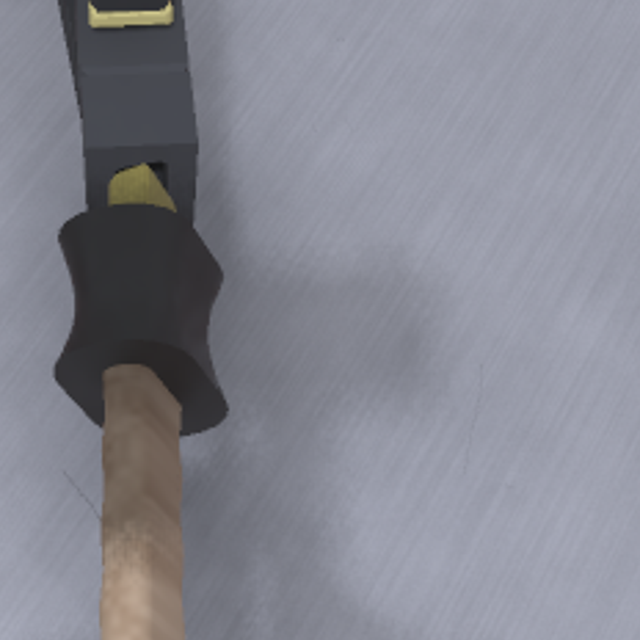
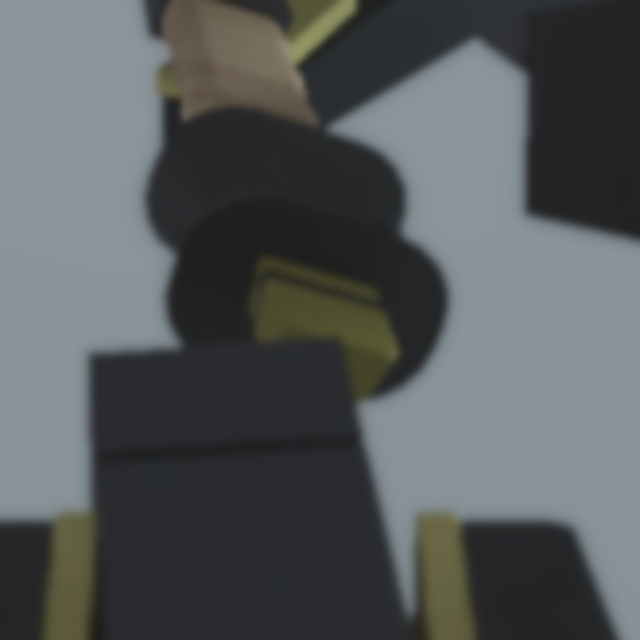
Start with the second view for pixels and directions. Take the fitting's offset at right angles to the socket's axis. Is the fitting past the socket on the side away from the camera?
Yes

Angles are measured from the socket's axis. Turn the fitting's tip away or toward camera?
away

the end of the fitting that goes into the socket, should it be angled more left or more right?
left

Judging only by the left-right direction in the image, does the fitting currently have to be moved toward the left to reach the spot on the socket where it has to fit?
Yes

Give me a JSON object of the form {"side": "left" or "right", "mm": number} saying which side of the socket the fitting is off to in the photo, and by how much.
{"side": "right", "mm": 6.7}

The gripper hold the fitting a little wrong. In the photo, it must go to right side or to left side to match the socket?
Left side
